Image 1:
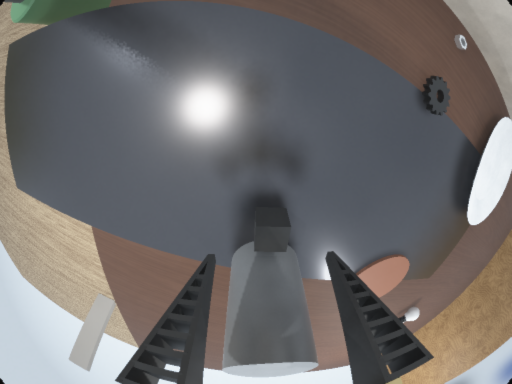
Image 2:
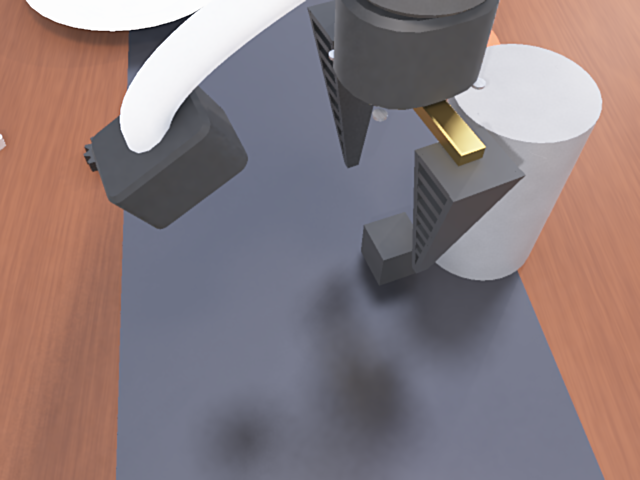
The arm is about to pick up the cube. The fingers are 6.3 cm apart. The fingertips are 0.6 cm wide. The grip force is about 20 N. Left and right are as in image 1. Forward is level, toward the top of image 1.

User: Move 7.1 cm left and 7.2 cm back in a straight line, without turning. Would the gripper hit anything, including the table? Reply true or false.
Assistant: true
